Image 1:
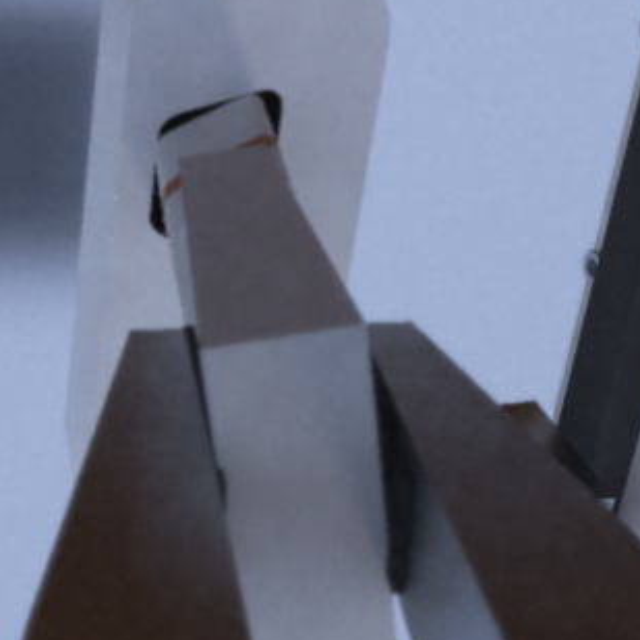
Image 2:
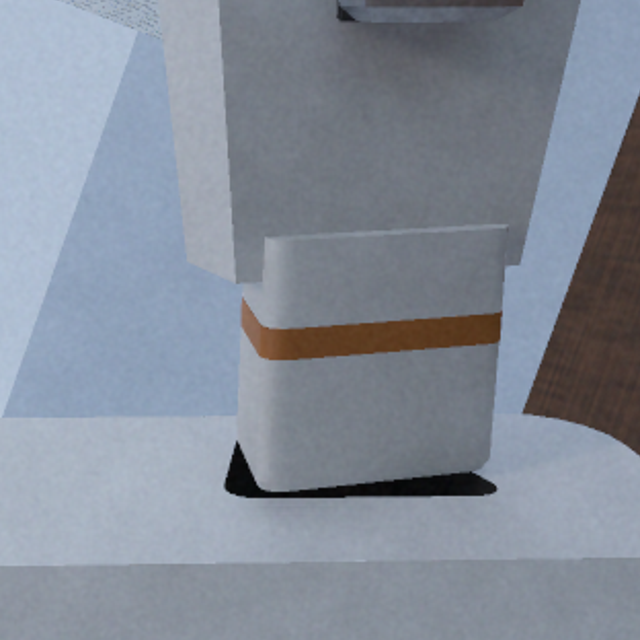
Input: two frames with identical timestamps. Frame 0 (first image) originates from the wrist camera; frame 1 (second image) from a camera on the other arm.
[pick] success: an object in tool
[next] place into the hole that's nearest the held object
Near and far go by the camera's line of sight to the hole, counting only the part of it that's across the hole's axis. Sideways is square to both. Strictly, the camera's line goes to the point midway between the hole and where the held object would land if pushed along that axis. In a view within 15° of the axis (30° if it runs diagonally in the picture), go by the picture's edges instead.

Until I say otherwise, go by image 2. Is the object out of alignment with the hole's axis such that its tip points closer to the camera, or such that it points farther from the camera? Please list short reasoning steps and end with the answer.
Tip at (341, 457)
20 mm back along its center line: (357, 177)
If it were straight, that would be at (363, 180)
The difference has a component of 3.3 px farther from the camera
At about 2.88 px/mm, that's 3.3 / 2.88 = 1.1 mm
Its back end leans asin(1.1 / 20) = 3° that way, so its tip points closer to the camera
So: closer
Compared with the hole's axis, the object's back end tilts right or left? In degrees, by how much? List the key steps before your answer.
Tip at (341, 457)
20 mm back along its center line: (357, 177)
If it were straight, that would be at (363, 180)
The difference has a component of 6.7 px left
At about 15.3 px/mm, that's 6.7 / 15.3 = 0.4 mm
Its back end leans asin(0.4 / 20) = 1° that way, so its tip points right
So: left, 1°
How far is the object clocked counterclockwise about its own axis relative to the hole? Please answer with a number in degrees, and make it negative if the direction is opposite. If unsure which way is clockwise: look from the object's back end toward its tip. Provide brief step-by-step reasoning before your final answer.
Across its tip, its midline runs from (234, 468) to (443, 446)
Matched to the hole, that would run from (224, 458) to (457, 455)
So it's rolled about 14° counterclockwise
So: +14
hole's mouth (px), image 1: (213, 177)
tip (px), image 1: (215, 180)
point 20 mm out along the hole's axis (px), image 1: (258, 292)
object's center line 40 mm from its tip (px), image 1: (288, 456)
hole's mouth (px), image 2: (342, 463)
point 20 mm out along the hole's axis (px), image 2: (365, 187)
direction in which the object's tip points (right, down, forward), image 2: [0.00, 0.98, 0.21]
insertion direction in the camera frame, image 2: [0.00, 0.96, 0.27]
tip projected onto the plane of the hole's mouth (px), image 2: (340, 463)
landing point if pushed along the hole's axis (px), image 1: (214, 178)
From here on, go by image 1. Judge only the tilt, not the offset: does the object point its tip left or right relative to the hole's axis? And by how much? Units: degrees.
right, 3°
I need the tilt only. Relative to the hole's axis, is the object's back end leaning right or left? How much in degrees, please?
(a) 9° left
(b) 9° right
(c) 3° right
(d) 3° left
d
